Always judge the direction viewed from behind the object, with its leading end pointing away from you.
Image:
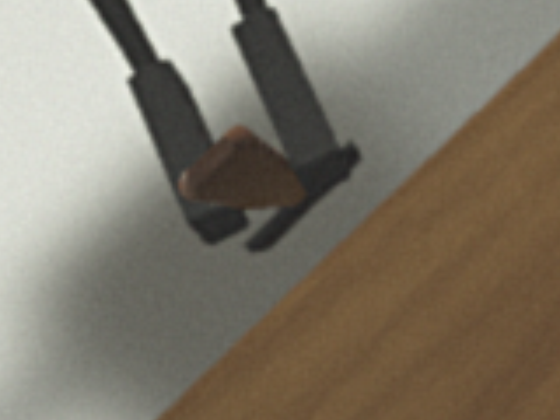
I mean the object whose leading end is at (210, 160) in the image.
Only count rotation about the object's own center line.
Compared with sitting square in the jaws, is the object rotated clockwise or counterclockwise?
Clockwise
